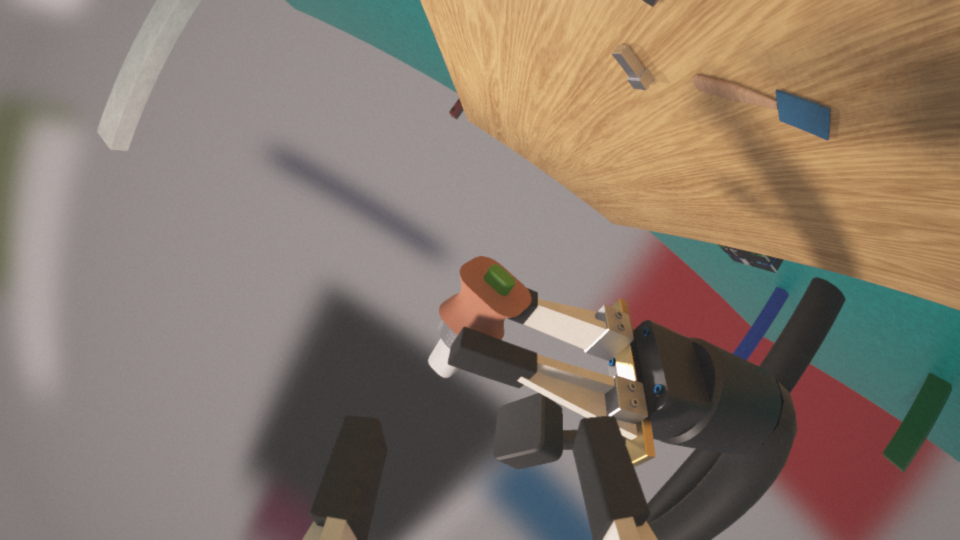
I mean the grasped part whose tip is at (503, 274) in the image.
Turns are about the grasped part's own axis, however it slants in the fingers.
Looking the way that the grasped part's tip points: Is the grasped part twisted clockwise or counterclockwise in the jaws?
Counterclockwise

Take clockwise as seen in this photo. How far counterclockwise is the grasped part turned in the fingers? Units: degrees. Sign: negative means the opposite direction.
-31

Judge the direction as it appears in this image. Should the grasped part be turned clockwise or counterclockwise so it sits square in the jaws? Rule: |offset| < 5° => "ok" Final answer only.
Counterclockwise

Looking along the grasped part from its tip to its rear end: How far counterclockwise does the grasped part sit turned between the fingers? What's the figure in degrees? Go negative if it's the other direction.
-31
